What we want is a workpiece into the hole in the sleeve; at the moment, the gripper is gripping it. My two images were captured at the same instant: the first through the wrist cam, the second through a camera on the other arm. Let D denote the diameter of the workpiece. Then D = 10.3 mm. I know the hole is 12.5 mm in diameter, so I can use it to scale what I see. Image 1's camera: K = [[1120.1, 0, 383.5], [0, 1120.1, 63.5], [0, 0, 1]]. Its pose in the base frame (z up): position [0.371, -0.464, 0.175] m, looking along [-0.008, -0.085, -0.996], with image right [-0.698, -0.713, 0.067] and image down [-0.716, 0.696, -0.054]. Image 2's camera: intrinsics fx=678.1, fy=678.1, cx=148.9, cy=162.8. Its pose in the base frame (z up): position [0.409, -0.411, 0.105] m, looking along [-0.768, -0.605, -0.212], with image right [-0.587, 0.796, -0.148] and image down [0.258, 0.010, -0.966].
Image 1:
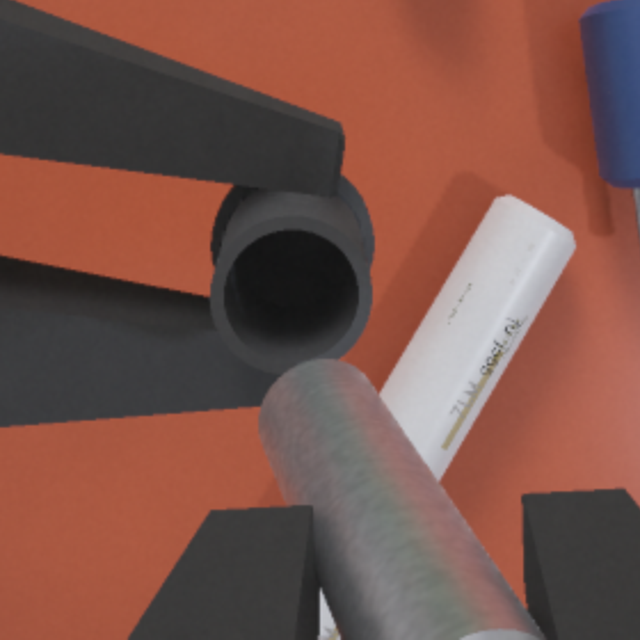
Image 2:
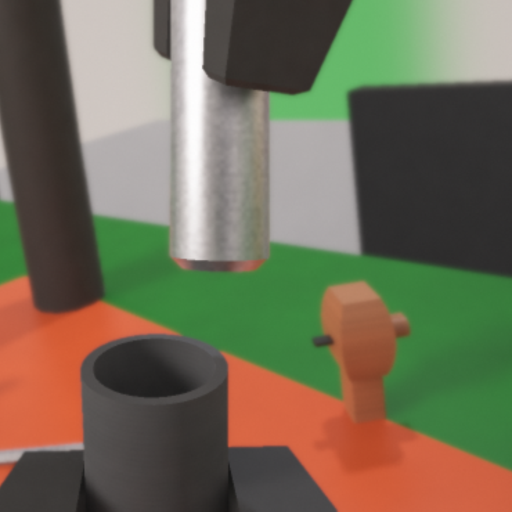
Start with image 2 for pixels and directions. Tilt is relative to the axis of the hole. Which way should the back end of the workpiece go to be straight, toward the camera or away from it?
Toward the camera, by 13°.
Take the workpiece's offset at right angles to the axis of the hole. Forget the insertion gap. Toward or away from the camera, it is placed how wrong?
Too far away from the camera
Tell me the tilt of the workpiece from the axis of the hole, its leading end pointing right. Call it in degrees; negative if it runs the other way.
-1
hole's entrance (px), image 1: [291, 296]
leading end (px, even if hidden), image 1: [315, 411]
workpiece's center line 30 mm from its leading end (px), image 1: [433, 629]
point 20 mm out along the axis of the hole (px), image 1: [289, 371]
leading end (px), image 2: [219, 267]
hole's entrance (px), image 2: [154, 365]
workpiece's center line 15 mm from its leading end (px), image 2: [219, 123]
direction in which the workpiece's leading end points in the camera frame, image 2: [-0.01, 1.00, -0.04]
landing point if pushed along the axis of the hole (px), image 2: [219, 349]
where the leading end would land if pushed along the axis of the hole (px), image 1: [314, 373]
